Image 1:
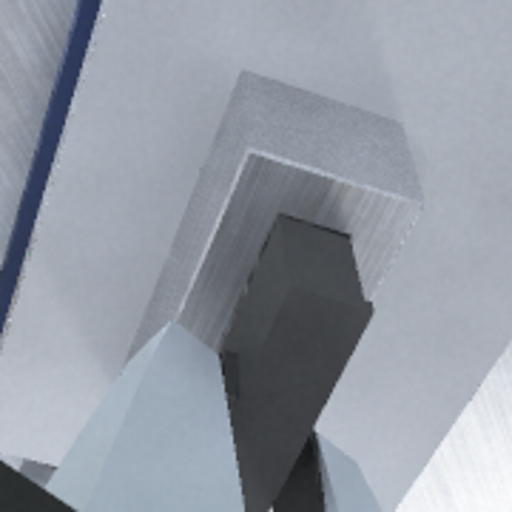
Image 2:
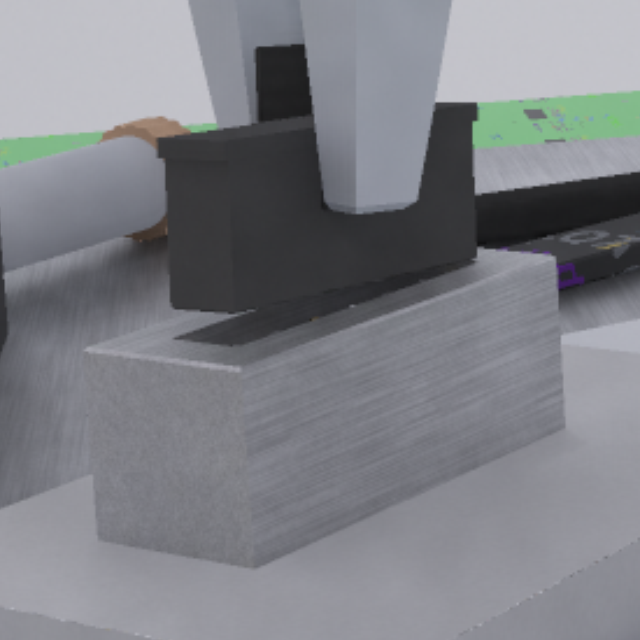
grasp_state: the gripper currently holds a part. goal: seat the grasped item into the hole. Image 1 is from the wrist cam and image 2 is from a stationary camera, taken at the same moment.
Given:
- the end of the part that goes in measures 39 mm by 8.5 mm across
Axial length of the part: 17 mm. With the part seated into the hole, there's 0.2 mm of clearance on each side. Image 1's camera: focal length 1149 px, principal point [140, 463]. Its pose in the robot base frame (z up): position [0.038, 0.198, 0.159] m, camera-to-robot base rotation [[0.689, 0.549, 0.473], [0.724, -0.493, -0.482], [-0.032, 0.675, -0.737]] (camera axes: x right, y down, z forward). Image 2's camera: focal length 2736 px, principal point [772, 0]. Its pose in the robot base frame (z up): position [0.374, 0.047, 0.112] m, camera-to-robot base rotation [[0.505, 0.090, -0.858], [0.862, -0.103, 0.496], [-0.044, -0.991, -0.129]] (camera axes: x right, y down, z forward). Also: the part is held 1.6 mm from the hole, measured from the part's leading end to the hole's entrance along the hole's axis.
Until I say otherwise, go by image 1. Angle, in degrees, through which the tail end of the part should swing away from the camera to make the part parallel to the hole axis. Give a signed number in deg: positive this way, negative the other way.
5
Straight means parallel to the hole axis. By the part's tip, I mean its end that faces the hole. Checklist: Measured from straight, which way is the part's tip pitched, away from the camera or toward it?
The tip is pitched 5° away from the camera.
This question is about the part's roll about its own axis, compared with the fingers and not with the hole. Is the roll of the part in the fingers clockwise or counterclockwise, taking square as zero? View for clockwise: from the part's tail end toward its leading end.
counterclockwise
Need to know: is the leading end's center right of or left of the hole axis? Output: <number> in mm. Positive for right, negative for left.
0.0
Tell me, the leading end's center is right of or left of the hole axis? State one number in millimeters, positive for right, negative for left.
0.0
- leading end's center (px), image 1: [250, 365]
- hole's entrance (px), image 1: [249, 357]
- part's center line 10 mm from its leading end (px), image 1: [253, 413]
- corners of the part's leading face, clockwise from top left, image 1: [279, 215], [350, 238], [225, 492], [164, 474]
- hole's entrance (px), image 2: [332, 298]
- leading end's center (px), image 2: [331, 283]
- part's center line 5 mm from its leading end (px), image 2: [329, 236]
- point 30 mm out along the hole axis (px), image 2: [314, 16]
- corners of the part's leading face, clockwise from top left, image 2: [170, 309], [416, 255], [477, 259], [234, 314]
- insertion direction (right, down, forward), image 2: [0.04, 0.99, 0.13]
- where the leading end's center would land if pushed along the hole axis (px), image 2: [332, 298]
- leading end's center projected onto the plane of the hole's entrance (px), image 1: [249, 357]
